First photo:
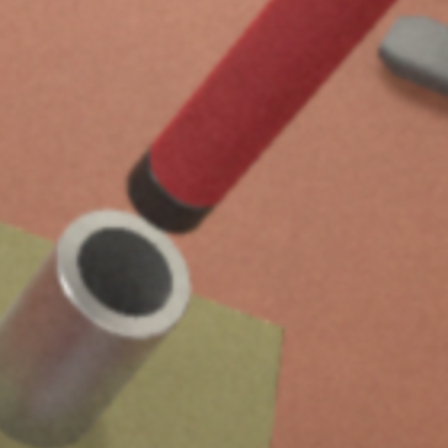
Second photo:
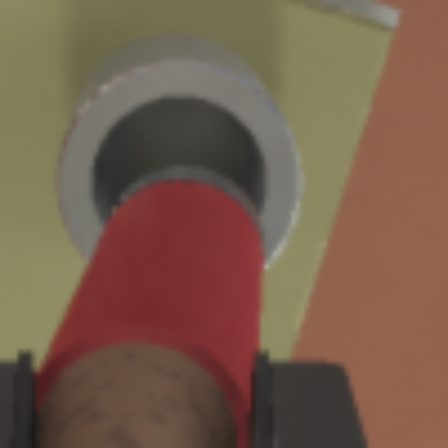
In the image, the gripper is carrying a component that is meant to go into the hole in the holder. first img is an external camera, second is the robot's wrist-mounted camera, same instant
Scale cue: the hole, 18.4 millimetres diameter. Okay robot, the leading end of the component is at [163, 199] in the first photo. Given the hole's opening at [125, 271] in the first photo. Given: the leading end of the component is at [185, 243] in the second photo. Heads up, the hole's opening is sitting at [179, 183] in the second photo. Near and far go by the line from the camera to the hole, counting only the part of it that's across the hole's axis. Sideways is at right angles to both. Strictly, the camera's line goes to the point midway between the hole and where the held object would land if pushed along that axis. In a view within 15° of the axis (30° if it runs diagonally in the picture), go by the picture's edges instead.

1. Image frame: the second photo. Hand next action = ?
Swing the component's tail end 4 degrees right, pivoting on its leading end. Move the component 0.34 cm toward the top of the picture. Then push it straight in.
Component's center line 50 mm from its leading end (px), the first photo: [305, 32]
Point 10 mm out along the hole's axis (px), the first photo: [147, 242]
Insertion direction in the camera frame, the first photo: [-0.36, 0.59, 0.72]
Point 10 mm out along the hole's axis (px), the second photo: [180, 196]
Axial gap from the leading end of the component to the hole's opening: 1.86 cm
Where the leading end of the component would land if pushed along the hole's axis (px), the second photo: [181, 215]
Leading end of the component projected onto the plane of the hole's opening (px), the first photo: [121, 254]
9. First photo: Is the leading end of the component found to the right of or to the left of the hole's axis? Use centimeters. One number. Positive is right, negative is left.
-0.24
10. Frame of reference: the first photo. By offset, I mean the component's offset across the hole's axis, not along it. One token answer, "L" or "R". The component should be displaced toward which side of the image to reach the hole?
R
